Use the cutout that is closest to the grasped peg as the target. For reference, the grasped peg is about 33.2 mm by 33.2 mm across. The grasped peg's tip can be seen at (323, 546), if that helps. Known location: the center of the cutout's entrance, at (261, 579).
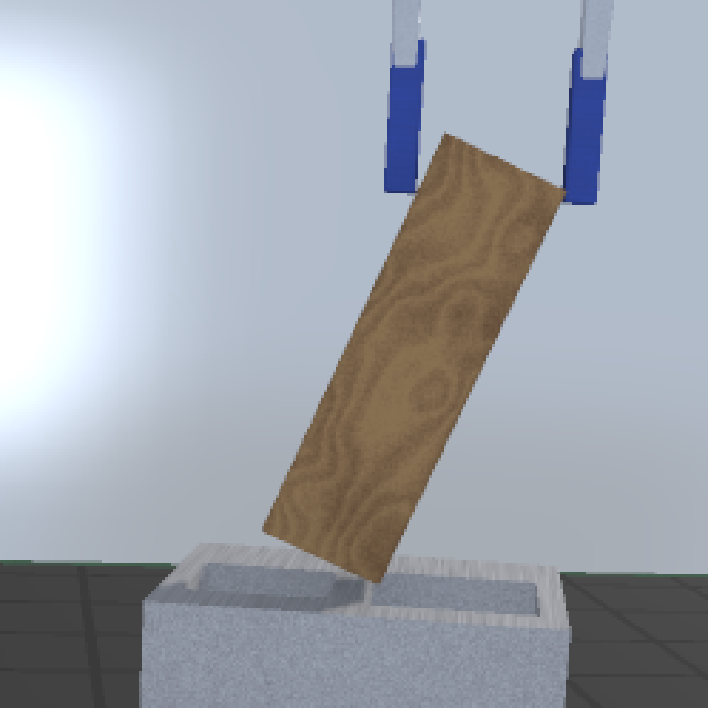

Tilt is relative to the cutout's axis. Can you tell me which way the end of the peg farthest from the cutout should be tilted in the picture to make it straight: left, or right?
Left

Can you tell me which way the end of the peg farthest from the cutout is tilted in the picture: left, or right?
Right

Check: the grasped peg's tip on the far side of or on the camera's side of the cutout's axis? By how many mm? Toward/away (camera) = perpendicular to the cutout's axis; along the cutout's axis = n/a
Unclear from this view: probably between 13 mm to the camera's side and 4 mm to the far side. A closer look or another angle would help.

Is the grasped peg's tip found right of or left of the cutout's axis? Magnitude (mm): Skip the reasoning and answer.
16 mm right

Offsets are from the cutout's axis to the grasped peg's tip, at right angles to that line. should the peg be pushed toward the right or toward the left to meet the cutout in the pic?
toward the left

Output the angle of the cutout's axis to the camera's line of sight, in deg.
79

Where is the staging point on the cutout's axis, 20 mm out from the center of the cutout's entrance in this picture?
(265, 505)

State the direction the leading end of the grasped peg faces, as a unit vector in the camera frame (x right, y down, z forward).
[-0.42, 0.89, 0.18]

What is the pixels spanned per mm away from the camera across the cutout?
0.7

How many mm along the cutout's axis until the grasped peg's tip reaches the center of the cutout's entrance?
10 mm

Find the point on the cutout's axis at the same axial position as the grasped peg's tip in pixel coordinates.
(263, 541)

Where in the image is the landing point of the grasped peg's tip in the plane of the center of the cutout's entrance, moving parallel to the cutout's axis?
(321, 584)

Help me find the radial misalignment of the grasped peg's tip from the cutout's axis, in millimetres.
16
